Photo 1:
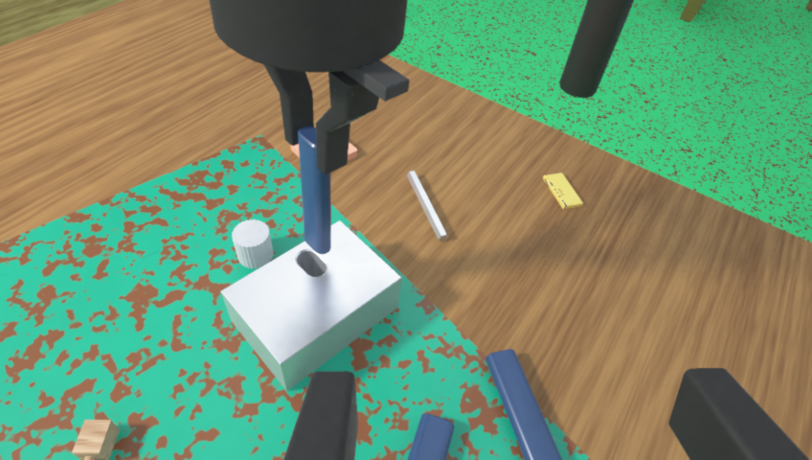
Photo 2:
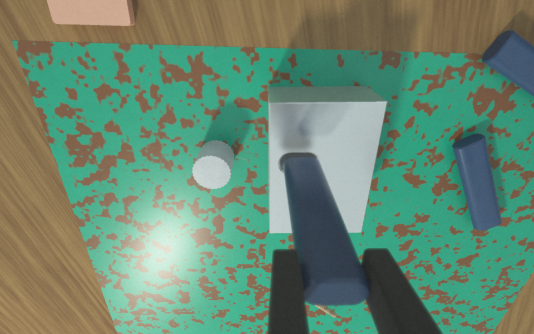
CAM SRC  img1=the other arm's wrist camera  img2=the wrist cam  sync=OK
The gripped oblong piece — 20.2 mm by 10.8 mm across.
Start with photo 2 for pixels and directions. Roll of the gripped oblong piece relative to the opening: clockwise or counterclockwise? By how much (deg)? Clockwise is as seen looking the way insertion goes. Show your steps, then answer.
Across its tip, its midline runs from (284, 165) to (318, 165)
Matched to the opening, that would run from (284, 165) to (318, 165)
So it's rolled about 0°
Answer: 0°
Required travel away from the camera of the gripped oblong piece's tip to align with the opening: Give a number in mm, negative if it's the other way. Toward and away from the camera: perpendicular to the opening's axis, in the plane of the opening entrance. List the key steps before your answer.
Photo 2: tip at (301, 165), opening at (299, 163)
Photo 1: tip at (317, 244), opening at (311, 262)
Let g be the gap along the axis, d the offset away from photo 2's camera, and s the offset to the right in photo 2
s ≈ 1.2 mm
In photo 2 it looks 1.5 mm out along the axis: 0.48 g + 0.88 d - 0.01 s = 1.5
In photo 1 it looks 11.1 mm out along the axis: 0.61 g - 0.57 d - 0.55 s = 11.1
Solving: g = 13.8 mm, d = -5.8 mm
Answer: 5.8
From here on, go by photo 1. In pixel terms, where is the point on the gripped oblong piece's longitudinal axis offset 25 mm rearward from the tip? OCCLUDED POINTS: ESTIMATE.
(316, 216)
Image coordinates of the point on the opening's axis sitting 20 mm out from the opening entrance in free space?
(309, 242)
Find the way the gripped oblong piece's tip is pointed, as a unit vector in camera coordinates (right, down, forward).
[-0.11, 0.67, 0.73]
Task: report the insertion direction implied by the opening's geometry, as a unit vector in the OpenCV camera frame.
[-0.08, 0.65, 0.75]
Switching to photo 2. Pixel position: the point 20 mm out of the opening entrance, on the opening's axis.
(303, 181)
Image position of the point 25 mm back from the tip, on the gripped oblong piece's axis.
(307, 189)
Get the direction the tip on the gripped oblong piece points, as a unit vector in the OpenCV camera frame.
[0.00, -0.44, 0.90]
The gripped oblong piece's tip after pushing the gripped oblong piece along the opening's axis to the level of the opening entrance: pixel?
(298, 154)
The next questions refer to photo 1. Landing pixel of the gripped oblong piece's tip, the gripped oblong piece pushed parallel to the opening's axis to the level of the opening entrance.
(318, 257)
